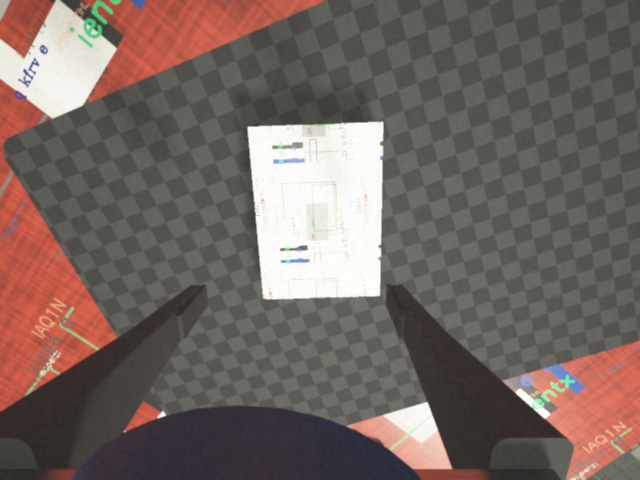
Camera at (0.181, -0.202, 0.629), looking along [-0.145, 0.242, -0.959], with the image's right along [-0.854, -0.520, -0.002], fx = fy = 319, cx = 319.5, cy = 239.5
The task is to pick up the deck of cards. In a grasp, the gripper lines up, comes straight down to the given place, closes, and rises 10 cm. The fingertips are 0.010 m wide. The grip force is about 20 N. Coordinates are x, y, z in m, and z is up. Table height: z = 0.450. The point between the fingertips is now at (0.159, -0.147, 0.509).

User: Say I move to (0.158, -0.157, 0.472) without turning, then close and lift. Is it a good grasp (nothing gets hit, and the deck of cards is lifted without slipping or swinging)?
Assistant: No

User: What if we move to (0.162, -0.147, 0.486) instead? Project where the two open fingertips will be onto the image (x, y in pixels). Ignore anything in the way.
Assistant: (217, 270) and (370, 269)

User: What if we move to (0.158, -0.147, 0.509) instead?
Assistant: (209, 295) and (387, 295)
